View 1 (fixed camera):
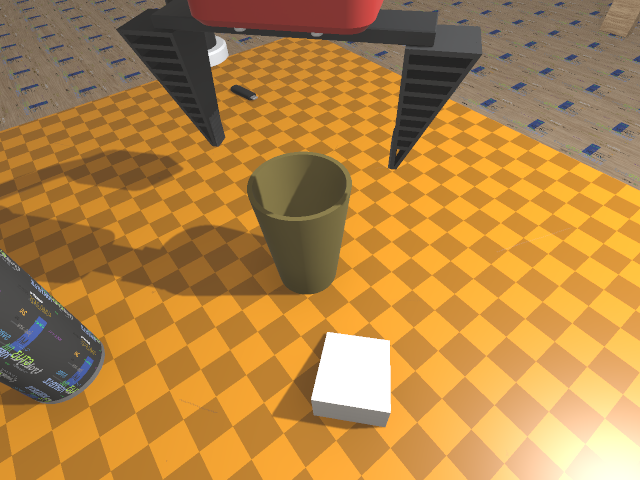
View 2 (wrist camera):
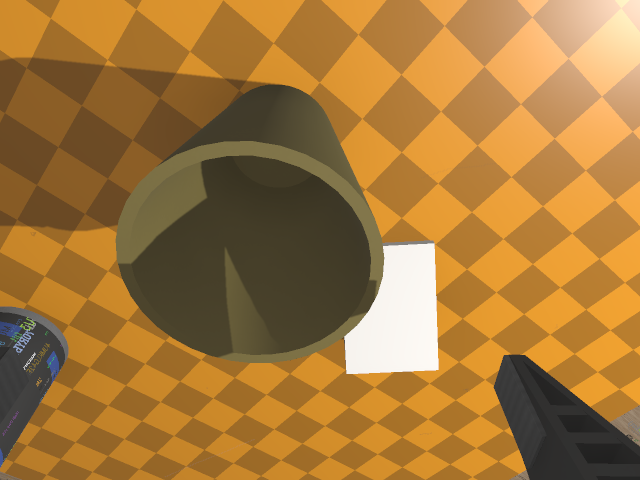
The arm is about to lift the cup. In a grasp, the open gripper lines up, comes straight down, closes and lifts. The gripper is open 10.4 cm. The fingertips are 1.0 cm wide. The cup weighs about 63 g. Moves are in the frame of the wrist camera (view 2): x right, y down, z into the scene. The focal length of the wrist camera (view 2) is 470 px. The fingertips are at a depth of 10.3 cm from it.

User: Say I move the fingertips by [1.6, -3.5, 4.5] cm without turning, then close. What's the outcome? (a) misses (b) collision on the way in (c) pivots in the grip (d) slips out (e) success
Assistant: b

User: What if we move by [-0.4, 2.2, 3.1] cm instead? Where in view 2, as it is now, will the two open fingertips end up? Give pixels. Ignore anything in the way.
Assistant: [77, 414] and [441, 418]
